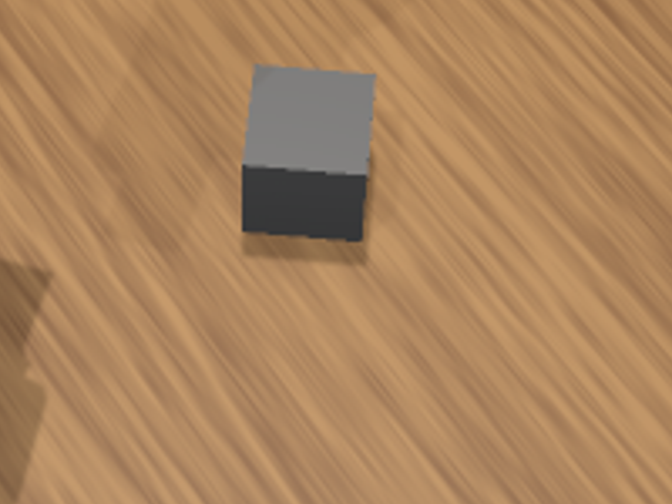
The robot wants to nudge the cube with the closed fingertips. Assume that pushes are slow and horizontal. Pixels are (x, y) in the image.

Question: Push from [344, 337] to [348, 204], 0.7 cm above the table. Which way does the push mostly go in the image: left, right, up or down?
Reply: up

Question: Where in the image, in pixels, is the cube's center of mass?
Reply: [308, 153]

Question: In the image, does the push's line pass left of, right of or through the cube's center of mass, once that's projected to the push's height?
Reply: Right of it

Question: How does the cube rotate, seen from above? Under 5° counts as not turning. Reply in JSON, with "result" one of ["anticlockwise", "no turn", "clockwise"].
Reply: {"result": "anticlockwise"}
